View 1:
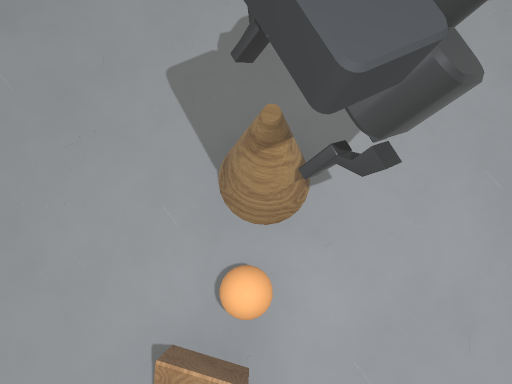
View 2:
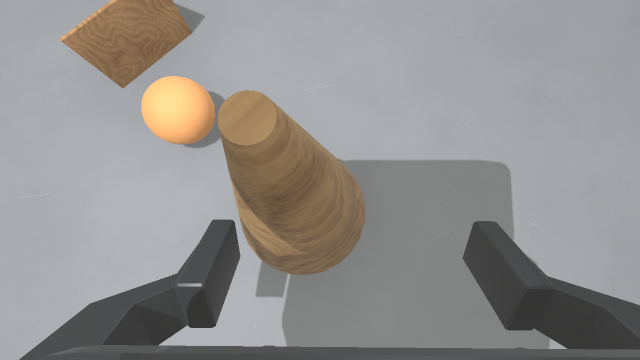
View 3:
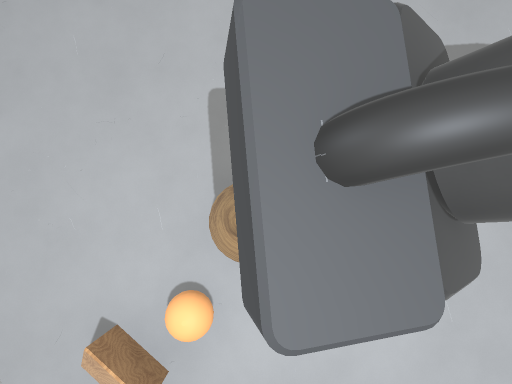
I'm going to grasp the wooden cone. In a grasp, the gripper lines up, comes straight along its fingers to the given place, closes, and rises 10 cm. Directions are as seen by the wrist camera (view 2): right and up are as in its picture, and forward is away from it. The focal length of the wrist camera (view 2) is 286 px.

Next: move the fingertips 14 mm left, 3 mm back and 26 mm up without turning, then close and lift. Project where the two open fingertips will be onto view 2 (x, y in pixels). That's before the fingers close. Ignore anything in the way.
[192, 159] and [428, 160]

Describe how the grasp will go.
It's held firmly, and lifts cleanly.
